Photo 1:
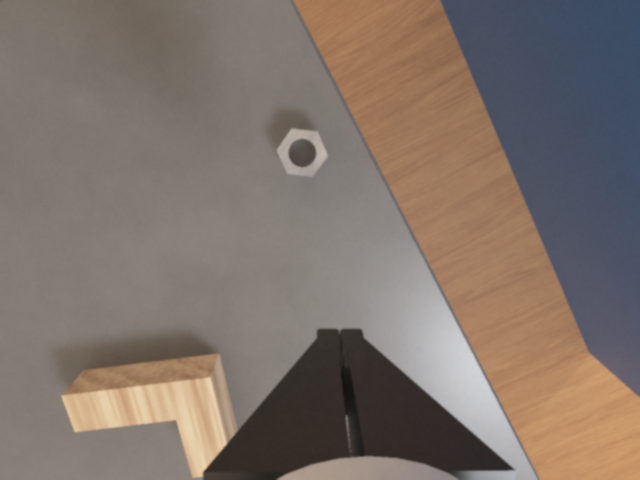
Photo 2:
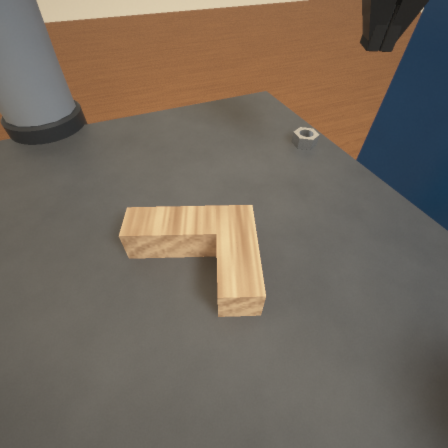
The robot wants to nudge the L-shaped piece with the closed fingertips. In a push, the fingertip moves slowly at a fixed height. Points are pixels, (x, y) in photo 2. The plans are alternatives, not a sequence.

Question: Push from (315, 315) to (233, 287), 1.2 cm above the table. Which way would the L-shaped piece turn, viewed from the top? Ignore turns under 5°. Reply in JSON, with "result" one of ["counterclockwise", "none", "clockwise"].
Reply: {"result": "clockwise"}

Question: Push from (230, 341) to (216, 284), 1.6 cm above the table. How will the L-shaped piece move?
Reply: It slides along with almost no turn.
